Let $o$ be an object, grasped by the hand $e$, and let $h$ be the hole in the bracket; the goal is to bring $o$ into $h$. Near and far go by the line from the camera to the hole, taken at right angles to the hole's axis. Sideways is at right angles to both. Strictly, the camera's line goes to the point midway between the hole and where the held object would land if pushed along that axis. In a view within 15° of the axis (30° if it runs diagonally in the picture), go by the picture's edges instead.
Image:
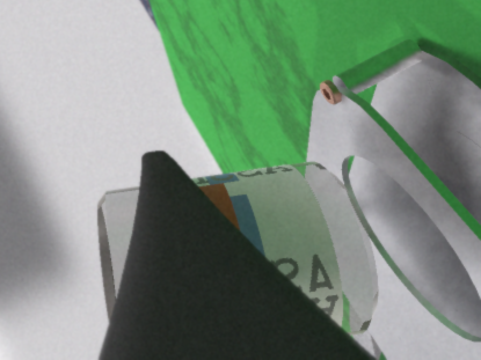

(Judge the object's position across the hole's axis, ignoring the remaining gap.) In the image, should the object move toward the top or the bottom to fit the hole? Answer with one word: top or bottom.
bottom
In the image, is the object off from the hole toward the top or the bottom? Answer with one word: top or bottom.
top
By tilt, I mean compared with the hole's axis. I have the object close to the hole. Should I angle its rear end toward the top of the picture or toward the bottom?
Bottom
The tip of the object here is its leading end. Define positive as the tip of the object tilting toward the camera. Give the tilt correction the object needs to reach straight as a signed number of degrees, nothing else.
9
